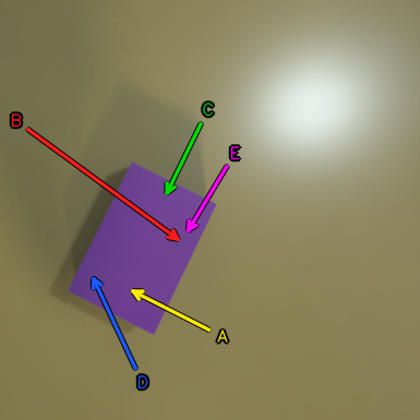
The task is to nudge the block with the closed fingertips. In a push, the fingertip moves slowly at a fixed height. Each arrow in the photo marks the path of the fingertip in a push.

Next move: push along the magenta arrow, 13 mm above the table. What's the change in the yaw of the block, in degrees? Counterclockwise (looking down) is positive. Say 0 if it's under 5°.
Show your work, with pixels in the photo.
The push goes from (226, 166) to (188, 230).
In the photo, it goes mostly down.
The center of mass is at (142, 243).
The push's line passes right of the center of mass.
Pushing down, right of the center of mass, turns it clockwise.
Answer: -15
